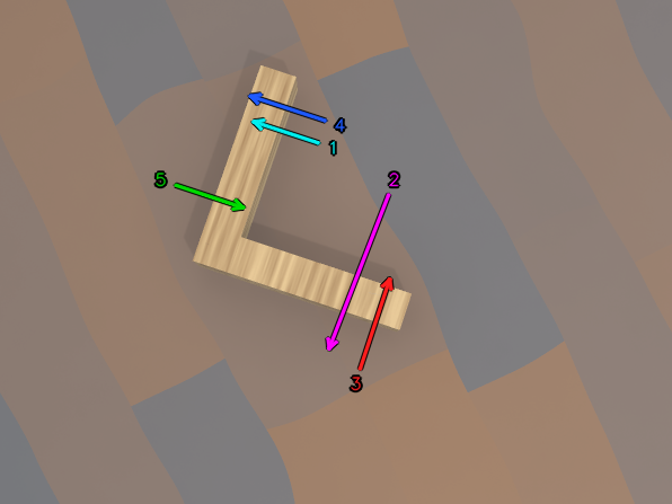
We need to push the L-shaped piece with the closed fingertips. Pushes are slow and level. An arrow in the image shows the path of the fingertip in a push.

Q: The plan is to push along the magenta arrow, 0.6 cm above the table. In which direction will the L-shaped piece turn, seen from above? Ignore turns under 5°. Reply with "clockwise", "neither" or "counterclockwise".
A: clockwise

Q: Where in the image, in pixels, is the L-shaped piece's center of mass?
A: (280, 224)

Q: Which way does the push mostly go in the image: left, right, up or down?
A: down
